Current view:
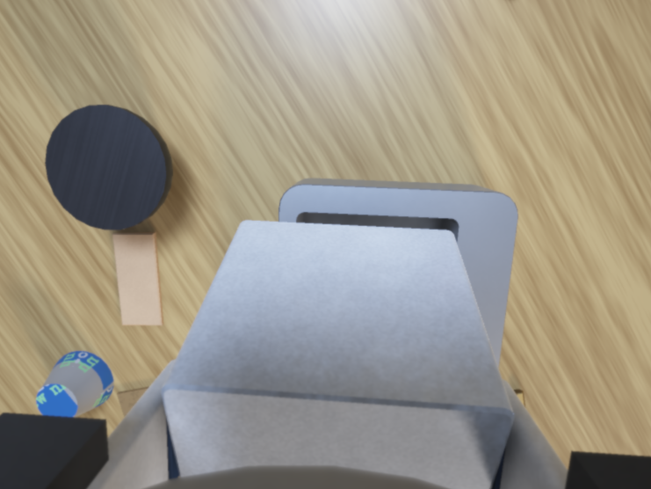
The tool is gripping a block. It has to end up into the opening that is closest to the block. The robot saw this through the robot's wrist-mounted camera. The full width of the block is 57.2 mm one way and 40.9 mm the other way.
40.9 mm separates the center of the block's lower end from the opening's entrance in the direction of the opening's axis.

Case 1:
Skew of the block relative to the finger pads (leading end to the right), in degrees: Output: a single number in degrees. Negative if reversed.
+1
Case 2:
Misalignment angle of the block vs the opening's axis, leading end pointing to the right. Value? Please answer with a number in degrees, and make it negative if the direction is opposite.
+1
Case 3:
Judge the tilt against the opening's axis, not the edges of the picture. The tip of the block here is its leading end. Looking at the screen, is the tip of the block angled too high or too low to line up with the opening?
Too high
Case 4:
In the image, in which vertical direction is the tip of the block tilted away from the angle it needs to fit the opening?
Up
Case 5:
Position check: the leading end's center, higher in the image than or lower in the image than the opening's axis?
higher
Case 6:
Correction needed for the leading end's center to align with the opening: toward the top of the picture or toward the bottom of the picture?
down
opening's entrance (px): (373, 272)
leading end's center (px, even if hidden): (342, 287)
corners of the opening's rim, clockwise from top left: (296, 211), (459, 218), (448, 330), (293, 321)
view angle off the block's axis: 35°
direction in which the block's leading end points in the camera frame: [0.08, -0.51, 0.85]
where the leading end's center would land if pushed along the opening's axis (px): (343, 255)
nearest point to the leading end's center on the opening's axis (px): (381, 308)
